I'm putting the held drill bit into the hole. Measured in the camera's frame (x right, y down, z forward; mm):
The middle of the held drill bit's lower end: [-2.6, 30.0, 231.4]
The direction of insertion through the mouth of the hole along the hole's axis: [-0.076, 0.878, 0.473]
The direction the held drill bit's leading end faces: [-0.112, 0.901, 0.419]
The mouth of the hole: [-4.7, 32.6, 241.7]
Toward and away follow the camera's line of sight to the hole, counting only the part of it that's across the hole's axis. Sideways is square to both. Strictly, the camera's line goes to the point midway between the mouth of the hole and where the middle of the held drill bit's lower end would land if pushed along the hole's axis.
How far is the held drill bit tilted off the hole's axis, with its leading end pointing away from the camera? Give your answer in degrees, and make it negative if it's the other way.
-3.4

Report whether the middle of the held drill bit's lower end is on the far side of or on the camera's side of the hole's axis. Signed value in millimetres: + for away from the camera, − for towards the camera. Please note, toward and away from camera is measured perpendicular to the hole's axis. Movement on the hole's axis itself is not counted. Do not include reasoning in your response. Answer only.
-8

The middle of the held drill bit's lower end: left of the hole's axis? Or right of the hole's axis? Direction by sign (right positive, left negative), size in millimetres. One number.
2

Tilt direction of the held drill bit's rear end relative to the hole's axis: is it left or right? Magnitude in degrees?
1.9° right
